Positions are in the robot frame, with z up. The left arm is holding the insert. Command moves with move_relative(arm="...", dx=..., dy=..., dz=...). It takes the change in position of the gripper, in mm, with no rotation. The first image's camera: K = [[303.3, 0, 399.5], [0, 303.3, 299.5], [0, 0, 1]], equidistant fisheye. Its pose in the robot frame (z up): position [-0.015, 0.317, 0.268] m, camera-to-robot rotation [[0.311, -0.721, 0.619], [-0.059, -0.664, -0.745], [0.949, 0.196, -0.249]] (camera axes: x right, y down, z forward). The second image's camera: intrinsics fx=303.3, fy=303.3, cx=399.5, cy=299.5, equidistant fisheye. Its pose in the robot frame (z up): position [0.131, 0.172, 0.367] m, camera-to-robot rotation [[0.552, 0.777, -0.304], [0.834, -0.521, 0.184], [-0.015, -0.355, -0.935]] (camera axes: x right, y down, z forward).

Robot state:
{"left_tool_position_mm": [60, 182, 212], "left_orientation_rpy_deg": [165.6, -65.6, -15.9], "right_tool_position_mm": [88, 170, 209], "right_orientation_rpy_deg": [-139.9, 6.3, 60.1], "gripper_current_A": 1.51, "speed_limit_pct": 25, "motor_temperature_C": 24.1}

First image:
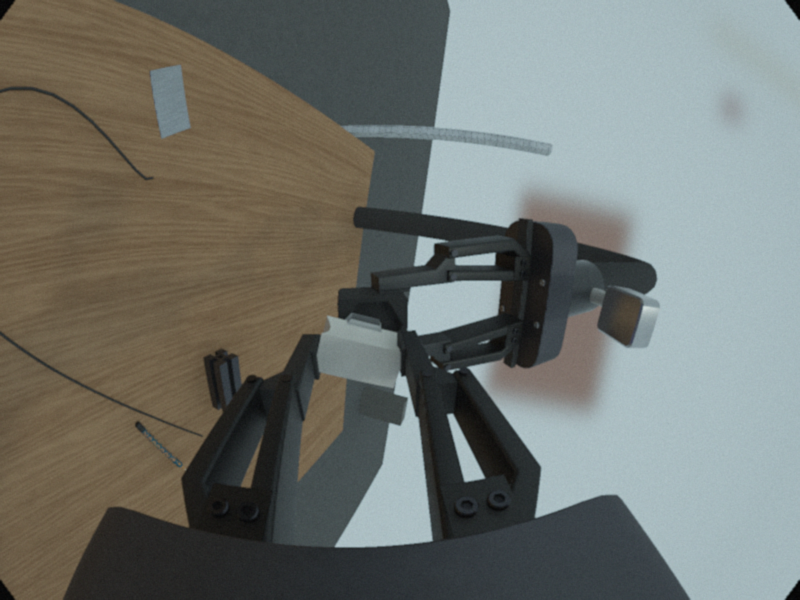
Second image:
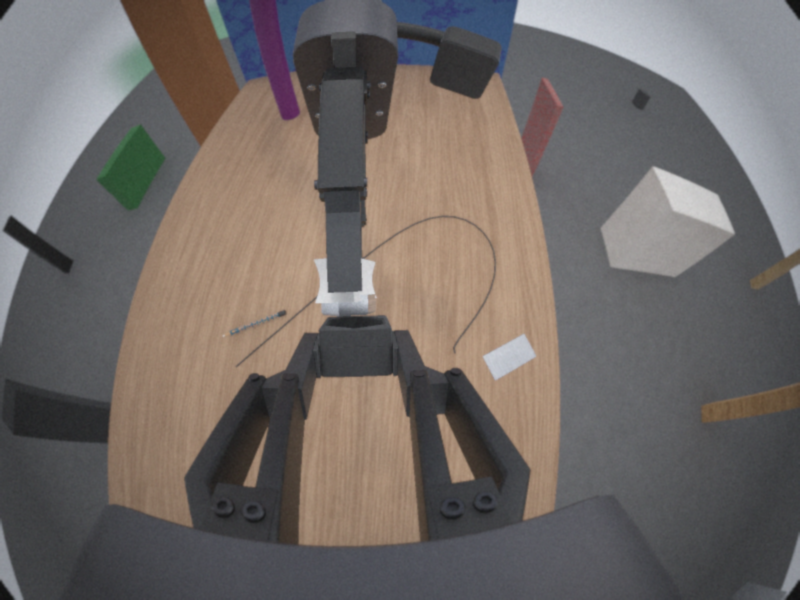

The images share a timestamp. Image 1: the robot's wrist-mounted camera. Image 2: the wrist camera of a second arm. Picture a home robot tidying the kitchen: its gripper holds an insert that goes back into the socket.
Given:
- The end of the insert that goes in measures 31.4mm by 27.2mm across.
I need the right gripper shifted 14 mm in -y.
move_relative(arm="right", dx=0, dy=-14, dz=0)
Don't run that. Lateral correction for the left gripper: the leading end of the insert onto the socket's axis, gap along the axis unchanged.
move_relative(arm="left", dx=6, dy=2, dz=7)
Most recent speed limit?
25%
